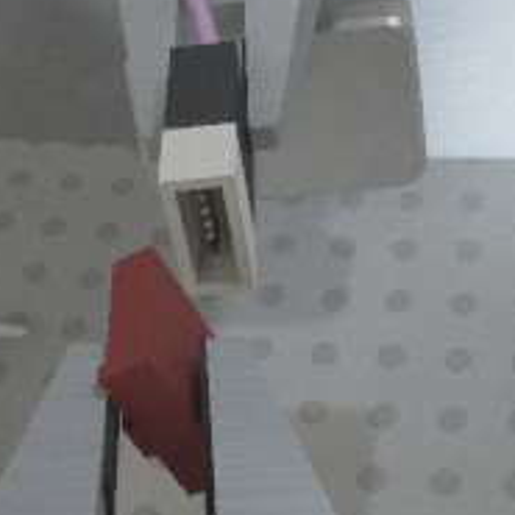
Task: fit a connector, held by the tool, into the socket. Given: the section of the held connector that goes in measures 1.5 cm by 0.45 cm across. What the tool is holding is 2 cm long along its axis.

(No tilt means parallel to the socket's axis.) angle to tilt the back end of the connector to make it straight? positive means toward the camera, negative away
-13°
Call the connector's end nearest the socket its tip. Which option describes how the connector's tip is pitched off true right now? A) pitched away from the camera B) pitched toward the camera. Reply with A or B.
A
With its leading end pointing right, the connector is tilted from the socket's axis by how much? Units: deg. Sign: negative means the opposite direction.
-3
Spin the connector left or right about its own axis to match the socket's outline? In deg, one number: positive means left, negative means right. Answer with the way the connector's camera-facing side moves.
-20
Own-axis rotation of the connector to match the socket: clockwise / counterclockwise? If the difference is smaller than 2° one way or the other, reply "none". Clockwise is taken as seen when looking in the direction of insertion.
clockwise
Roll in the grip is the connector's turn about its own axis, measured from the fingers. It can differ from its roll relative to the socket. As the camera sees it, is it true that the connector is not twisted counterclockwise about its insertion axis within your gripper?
No
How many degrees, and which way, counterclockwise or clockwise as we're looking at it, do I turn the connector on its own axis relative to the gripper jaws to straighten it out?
27 degrees clockwise
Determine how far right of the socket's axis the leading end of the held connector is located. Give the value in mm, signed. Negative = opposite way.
-4
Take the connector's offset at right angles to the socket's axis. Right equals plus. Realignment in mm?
4 mm
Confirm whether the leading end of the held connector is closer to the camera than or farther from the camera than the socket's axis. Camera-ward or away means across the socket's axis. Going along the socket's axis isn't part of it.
closer
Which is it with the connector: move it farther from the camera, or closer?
Move it farther from the camera, 3 mm.
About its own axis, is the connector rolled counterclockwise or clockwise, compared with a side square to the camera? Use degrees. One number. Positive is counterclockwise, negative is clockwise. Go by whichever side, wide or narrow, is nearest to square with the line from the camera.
+28
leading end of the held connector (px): (169, 304)
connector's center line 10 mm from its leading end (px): (169, 364)
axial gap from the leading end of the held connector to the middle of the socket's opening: 13 mm
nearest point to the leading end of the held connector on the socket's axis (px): (205, 323)
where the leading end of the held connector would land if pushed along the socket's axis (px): (175, 220)
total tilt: 13°
